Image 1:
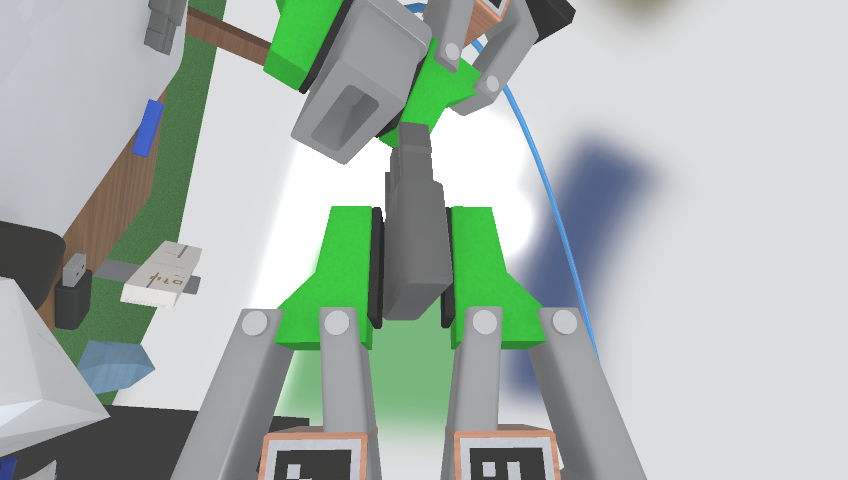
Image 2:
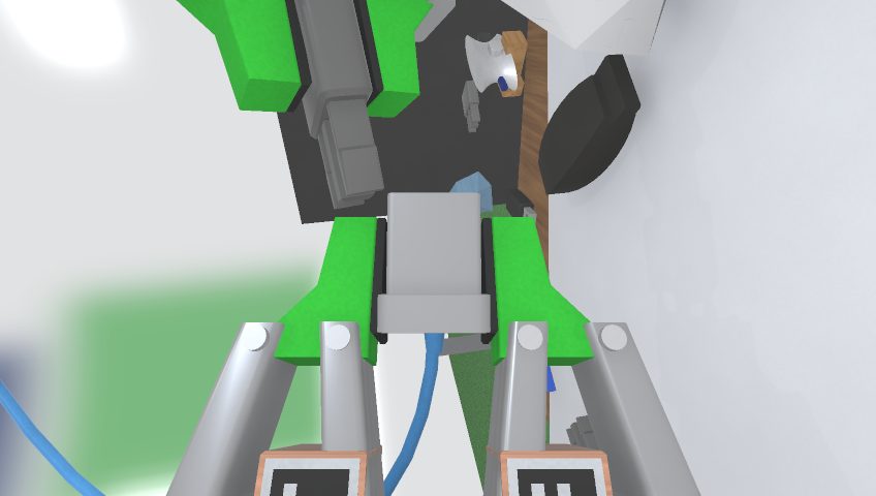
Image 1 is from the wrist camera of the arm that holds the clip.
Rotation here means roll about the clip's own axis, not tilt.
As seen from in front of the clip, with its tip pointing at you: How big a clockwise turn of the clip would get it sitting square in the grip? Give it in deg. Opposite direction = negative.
13
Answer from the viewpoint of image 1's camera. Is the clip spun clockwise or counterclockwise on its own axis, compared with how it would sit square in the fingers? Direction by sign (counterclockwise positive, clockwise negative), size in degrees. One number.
-13
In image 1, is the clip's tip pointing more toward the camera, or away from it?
Away
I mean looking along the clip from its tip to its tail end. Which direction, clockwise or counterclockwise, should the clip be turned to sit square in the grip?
Clockwise
